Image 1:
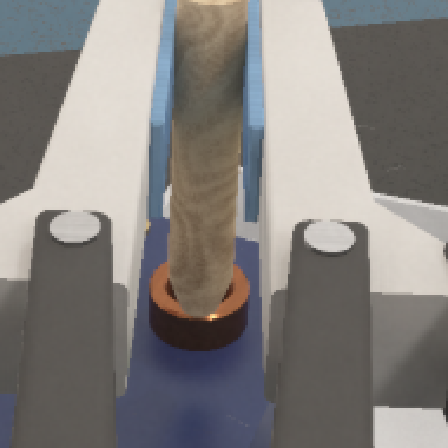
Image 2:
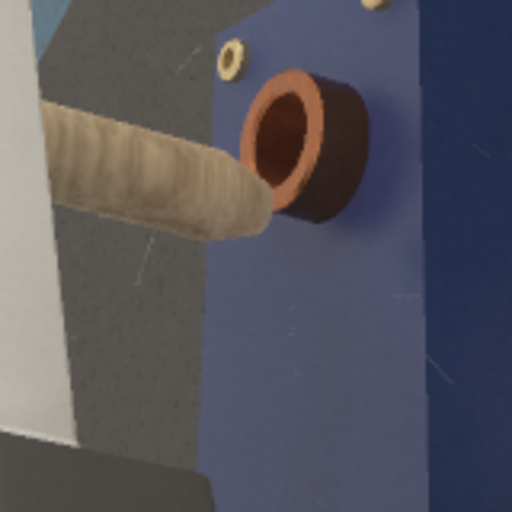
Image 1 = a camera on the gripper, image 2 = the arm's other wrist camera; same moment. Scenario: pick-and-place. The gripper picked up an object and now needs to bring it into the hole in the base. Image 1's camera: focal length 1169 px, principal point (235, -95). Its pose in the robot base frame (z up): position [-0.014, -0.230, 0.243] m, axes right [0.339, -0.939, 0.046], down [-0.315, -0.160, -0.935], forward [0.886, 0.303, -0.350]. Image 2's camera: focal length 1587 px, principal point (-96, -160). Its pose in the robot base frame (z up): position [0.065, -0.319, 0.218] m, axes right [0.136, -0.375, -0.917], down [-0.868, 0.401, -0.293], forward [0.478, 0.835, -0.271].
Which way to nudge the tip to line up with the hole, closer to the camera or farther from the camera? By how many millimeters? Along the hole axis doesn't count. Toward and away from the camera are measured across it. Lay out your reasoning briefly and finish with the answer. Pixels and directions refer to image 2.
Image 2: tip at (258, 207), hole at (276, 138)
Image 1: tip at (199, 304), hole at (199, 283)
Let g be the gap along the axis, d the offset away from image 2's camera, and s the offset downward in image 2
s ≈ 7.4 mm
In image 2 it looks 0.1 mm out along the axis: 0.85 g + 0.52 d - 0.01 s = 0.1
In image 1 it looks 0.1 mm across the axis (right is positive): -0.75 d - 0.66 s = 0.1
Solving: g = 4.3 mm, d = -6.6 mm
Answer: 6.6 mm farther
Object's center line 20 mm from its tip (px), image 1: (204, 185)
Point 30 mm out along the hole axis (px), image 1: (206, 111)
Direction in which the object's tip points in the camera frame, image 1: [-0.05, 0.94, 0.35]
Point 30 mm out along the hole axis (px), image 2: (24, 66)
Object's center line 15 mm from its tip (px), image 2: (127, 173)
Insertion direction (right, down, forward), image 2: [0.92, 0.29, 0.27]
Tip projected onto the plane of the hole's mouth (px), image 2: (294, 217)
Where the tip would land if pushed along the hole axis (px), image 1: (198, 328)
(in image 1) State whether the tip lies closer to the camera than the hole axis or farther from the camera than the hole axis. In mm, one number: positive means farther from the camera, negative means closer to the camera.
-10.0
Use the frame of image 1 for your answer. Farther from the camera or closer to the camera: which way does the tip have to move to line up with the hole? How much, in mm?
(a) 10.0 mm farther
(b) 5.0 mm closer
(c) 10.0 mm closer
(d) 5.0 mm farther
a
